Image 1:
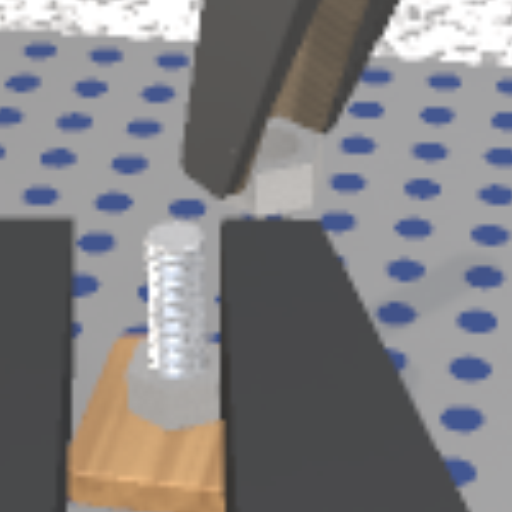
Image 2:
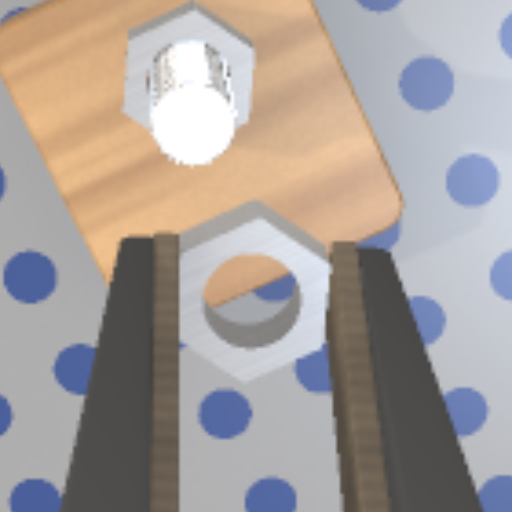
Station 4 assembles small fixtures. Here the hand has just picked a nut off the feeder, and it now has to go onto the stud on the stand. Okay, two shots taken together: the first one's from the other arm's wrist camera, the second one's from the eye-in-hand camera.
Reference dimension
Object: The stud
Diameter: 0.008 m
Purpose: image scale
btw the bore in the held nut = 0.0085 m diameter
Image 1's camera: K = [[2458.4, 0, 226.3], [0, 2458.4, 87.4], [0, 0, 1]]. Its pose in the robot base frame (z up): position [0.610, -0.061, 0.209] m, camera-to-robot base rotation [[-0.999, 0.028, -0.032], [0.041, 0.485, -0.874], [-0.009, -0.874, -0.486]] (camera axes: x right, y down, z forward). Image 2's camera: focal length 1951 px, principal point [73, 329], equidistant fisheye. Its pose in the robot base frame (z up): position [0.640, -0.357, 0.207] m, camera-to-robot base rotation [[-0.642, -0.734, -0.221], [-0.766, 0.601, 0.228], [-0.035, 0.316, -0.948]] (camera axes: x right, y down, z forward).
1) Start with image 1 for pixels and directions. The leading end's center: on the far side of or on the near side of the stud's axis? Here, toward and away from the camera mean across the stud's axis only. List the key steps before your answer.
Image 1: leading end at [268, 189], stud at [175, 235]
Image 2: leading end at [247, 278], stud at [193, 124]
Let g be the gap along the axis, d the offset away from image 1's camera, and s the offset to the right in image 1
s ≈ 12.2 mm
In image 1 it looks 5.7 mm out along the axis: 0.84 g + 0.54 d - 0.01 s = 5.7
In image 2 it looks 3.2 mm across the axis (right is positive): 0.86 d + 0.51 s = 3.2
Solving: g = 9.2 mm, d = -3.5 mm
Answer: near side
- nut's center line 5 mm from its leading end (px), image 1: [267, 156]
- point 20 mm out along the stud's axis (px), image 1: [172, 104]
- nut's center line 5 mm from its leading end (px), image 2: [250, 295]
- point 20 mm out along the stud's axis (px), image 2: [200, 177]
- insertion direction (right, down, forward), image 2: [0.03, -0.32, 0.95]
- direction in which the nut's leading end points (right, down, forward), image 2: [0.04, -0.31, 0.95]
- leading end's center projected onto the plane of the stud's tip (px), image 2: [242, 249]
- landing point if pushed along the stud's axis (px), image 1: [268, 249]
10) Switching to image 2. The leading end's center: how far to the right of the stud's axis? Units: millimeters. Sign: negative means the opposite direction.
4.7
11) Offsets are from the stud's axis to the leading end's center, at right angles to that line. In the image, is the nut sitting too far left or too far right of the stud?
Right
